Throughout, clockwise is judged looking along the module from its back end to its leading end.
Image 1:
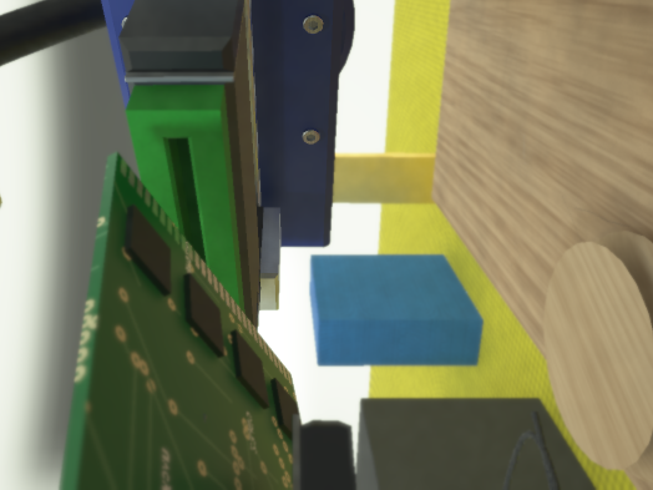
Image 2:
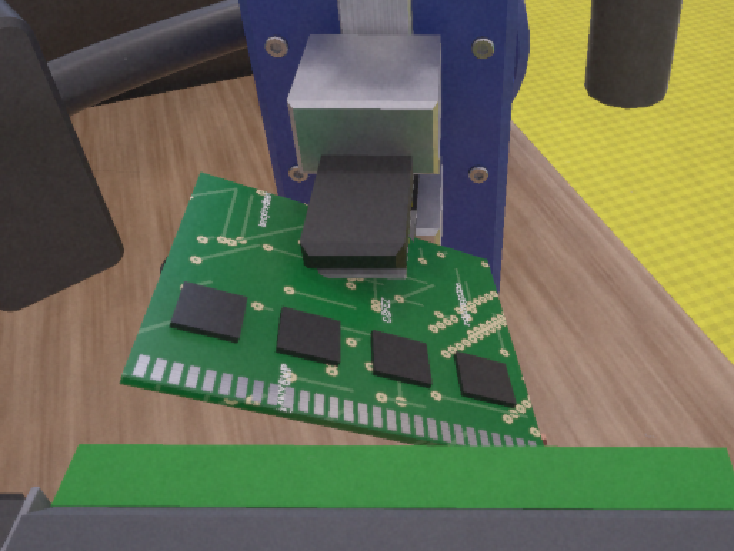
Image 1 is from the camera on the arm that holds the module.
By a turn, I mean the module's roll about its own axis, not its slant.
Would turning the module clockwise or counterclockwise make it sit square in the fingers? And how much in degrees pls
Clockwise, 25.2 deg
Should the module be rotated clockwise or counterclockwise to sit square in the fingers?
Clockwise
